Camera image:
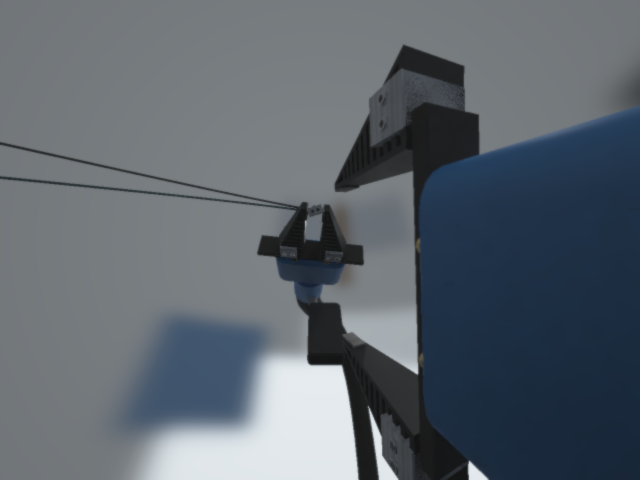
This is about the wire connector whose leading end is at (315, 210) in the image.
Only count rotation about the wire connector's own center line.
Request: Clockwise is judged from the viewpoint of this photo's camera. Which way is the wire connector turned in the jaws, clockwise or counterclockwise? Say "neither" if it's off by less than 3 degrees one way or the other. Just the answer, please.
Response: Counterclockwise
